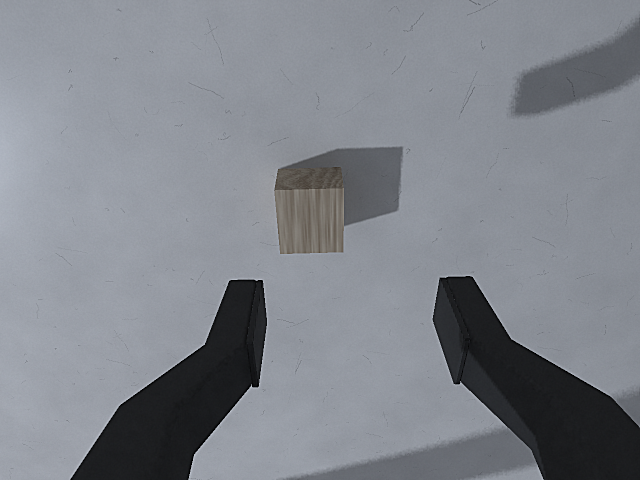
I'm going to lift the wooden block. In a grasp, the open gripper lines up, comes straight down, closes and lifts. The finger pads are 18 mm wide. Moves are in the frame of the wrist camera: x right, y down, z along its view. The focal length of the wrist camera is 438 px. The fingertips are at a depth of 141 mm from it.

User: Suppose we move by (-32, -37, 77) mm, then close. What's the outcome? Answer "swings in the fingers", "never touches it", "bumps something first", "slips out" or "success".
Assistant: bumps something first

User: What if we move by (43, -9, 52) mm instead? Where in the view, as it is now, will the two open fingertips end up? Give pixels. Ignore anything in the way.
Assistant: (376, 263) and (501, 261)

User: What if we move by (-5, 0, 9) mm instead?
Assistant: (255, 297) and (415, 295)

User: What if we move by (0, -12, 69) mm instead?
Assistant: (283, 256) and (397, 254)

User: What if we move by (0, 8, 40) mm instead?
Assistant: (277, 308) and (410, 306)

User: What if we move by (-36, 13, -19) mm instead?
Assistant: (129, 358) and (326, 355)

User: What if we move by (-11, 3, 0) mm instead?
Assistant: (231, 309) and (401, 306)

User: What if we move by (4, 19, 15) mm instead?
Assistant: (280, 348) and (434, 346)

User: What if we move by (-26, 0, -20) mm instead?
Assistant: (162, 311) and (360, 308)
